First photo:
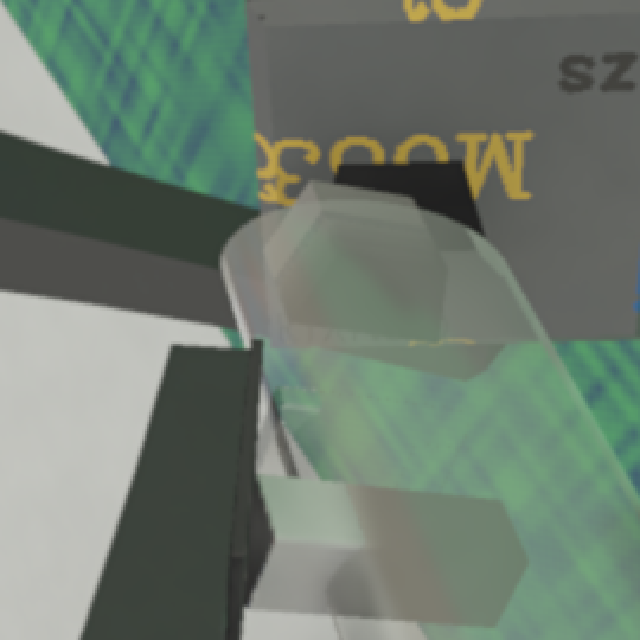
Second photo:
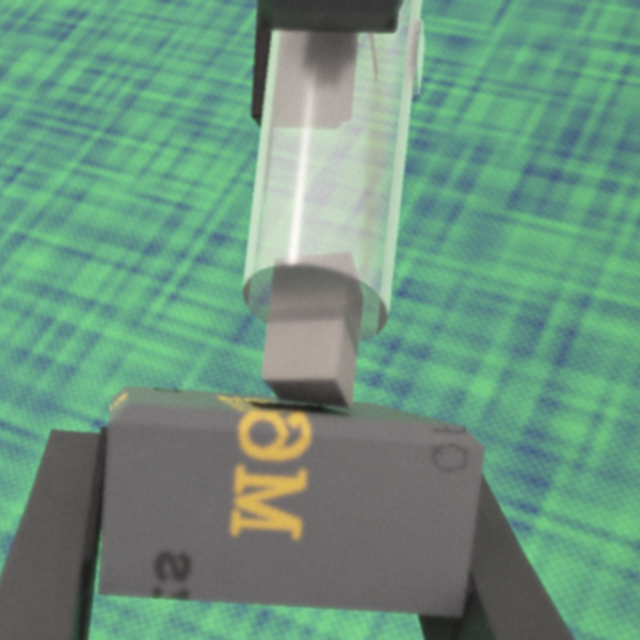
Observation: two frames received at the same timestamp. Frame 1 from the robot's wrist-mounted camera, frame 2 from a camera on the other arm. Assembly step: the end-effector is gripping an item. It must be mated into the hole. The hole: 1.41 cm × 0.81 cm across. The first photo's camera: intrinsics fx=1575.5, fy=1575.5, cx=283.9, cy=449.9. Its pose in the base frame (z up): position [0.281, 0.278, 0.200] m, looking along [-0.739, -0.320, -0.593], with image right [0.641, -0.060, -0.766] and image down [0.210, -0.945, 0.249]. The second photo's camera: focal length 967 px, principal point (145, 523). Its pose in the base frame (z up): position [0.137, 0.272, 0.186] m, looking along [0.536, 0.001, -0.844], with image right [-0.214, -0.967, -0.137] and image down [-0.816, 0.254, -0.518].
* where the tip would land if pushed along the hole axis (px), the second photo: (305, 411)
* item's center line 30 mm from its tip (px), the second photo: (343, 64)
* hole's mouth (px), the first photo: (400, 208)
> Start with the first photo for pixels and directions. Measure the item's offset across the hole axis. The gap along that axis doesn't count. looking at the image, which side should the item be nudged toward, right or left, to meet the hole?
right
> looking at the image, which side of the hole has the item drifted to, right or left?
left
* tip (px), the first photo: (346, 223)
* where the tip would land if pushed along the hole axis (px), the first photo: (347, 213)
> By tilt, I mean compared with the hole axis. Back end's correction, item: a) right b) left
b
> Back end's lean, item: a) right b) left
a
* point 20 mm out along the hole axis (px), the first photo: (404, 348)
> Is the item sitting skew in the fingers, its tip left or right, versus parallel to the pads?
left
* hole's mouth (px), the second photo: (293, 407)
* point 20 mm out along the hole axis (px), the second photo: (315, 181)
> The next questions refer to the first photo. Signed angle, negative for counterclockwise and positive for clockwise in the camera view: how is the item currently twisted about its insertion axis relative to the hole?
20.5°
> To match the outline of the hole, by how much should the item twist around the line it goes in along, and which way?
Anticlockwise, 20.5°.
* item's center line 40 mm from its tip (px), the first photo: (501, 572)
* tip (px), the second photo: (306, 392)
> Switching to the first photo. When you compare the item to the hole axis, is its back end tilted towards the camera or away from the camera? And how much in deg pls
away, 3.1 degrees
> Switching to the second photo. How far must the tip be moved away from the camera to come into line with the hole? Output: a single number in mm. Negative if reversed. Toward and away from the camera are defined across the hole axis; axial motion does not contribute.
4.1
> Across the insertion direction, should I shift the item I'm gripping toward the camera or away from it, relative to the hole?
I should shift it away from the camera.
